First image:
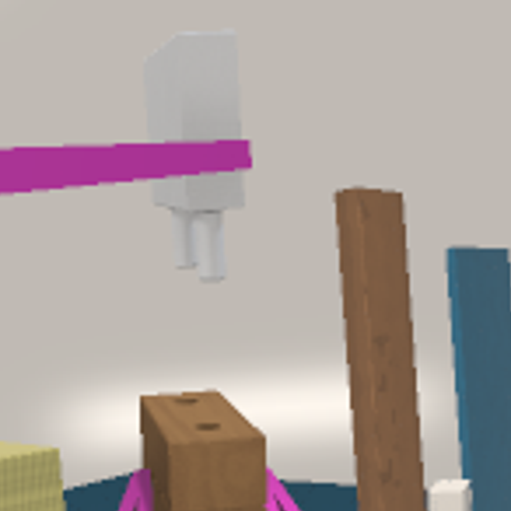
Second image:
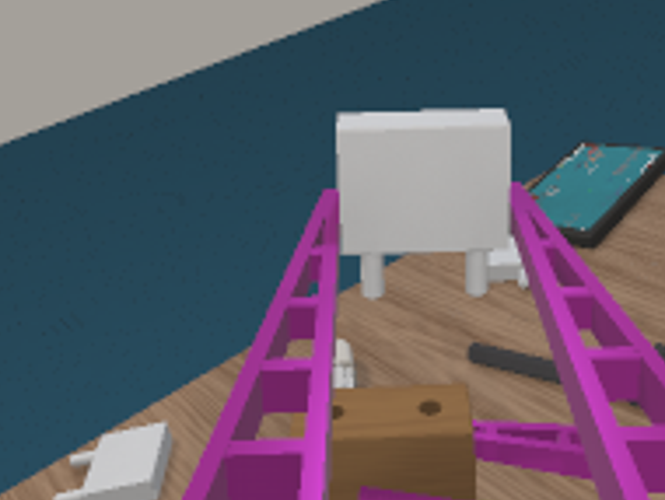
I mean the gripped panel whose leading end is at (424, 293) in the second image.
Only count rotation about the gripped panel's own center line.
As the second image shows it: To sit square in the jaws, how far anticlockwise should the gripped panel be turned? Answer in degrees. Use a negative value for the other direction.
0.8

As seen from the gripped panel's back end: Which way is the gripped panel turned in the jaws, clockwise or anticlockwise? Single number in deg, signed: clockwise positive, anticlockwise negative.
0.8

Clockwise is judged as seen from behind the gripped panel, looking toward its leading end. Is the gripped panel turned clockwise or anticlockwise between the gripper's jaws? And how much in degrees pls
0.8 degrees clockwise
